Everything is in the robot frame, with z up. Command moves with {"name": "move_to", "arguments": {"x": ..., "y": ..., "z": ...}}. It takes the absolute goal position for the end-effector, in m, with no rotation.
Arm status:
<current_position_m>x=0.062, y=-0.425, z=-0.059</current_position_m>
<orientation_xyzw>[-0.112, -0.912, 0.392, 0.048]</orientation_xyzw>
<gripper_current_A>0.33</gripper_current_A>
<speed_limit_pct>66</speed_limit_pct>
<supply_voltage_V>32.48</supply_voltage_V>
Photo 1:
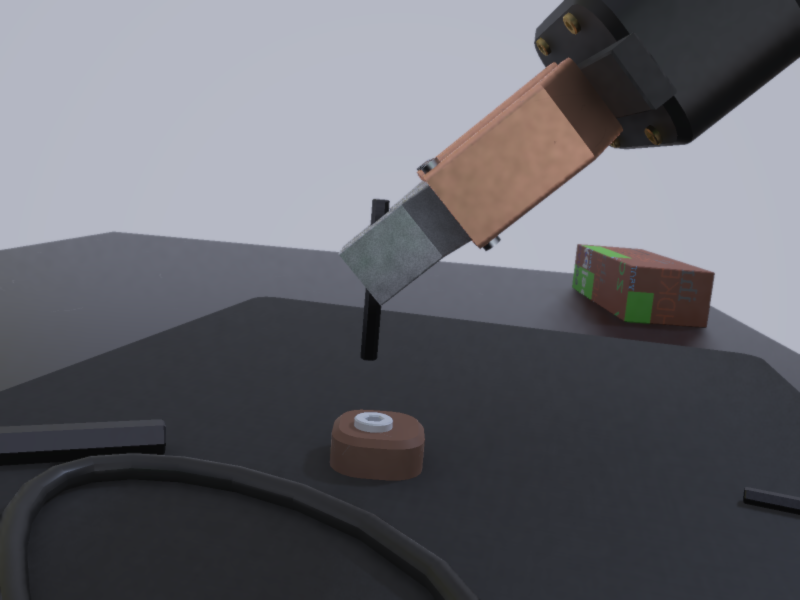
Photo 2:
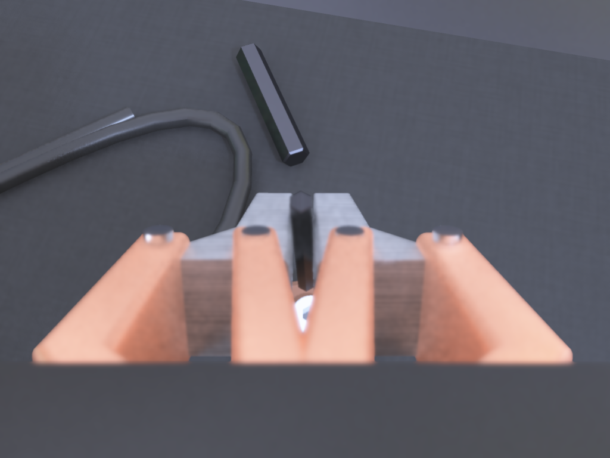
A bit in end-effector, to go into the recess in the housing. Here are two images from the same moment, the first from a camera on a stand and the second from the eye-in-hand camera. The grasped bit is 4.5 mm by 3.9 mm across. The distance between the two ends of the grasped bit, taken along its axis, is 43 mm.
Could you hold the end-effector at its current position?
{"name": "move_to", "arguments": {"x": 0.062, "y": -0.425, "z": -0.059}}
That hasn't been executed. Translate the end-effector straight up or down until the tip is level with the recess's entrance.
{"name": "move_to", "arguments": {"x": 0.062, "y": -0.425, "z": -0.076}}
